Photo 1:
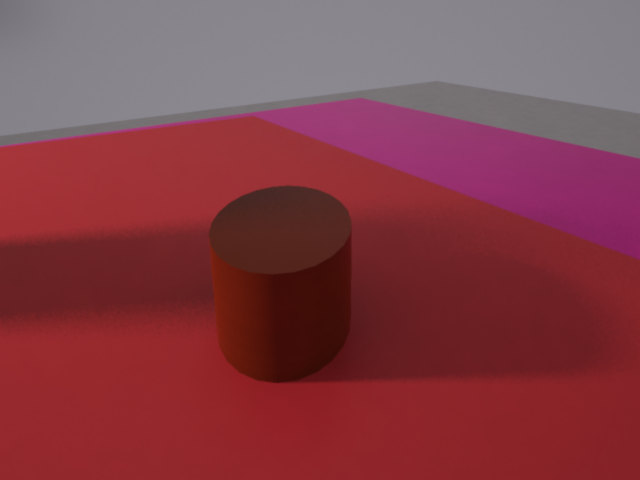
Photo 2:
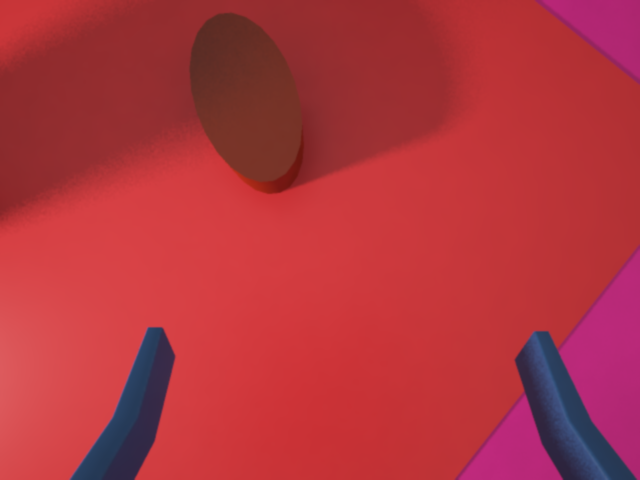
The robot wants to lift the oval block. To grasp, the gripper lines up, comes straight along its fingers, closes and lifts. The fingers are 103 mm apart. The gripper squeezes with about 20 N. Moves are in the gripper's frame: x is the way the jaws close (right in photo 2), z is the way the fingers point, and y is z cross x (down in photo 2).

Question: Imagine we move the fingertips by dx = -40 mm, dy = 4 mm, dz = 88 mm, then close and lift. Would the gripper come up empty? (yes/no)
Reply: yes

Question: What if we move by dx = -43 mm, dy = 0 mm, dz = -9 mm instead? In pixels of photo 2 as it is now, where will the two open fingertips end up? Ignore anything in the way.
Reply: (5, 369) and (378, 372)

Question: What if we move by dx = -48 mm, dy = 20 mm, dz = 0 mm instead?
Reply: (32, 372) and (353, 375)

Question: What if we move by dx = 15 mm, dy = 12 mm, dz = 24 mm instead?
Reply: (236, 299) and (532, 303)

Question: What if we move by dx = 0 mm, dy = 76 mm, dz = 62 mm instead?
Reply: (231, 310) and (433, 313)

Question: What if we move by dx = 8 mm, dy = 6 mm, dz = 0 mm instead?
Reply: (201, 354) and (544, 358)

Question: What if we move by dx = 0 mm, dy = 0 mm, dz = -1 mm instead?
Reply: (168, 345) and (524, 349)

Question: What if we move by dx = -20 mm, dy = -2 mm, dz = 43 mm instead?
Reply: (139, 230) and (430, 234)
